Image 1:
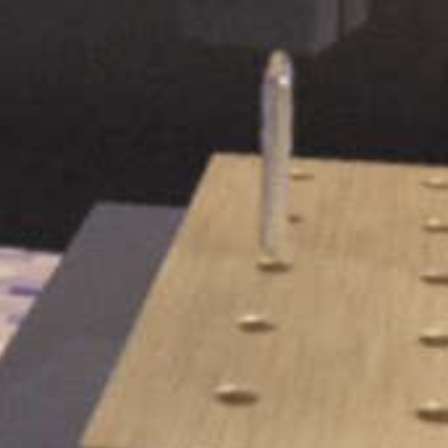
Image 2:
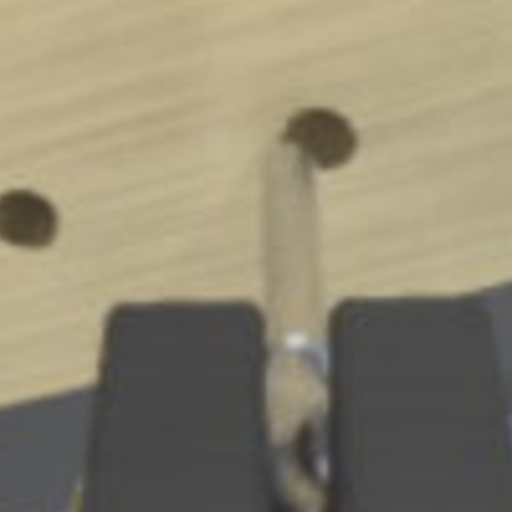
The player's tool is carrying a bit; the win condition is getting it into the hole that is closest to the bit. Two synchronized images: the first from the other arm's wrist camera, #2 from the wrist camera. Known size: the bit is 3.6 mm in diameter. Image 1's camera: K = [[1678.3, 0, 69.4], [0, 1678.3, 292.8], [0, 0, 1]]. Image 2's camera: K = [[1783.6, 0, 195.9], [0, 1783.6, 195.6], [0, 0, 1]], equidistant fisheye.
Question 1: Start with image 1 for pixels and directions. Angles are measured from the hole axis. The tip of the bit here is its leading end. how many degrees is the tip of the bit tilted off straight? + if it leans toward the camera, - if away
-2°

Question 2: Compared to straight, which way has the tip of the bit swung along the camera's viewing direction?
Away from the camera

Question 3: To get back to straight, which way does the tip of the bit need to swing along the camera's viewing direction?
Toward the camera

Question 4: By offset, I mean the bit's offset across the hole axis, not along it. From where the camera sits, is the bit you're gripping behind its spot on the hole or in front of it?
Behind

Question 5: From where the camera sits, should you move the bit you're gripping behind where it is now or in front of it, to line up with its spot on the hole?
In front
